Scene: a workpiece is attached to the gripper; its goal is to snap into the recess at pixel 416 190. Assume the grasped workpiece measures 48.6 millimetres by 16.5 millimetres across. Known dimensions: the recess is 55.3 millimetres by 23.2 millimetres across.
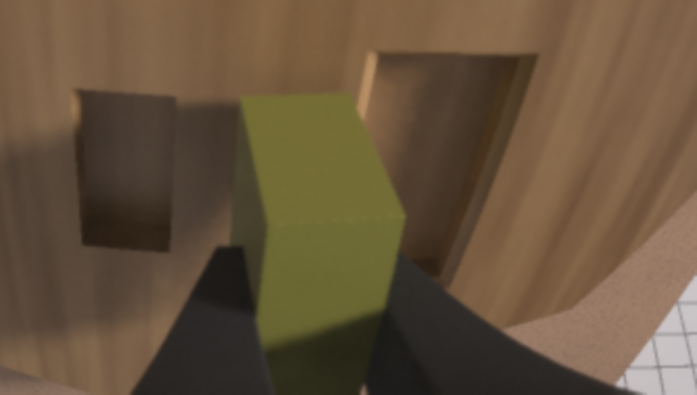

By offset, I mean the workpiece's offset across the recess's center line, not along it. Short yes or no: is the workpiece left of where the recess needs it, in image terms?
Yes
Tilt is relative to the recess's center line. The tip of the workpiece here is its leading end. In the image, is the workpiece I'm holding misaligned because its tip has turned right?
No
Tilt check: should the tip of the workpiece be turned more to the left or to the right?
right
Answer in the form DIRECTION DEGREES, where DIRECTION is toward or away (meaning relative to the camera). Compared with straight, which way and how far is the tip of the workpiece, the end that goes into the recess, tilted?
away 8
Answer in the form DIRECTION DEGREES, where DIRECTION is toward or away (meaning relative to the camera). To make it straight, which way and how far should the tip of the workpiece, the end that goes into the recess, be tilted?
toward 8
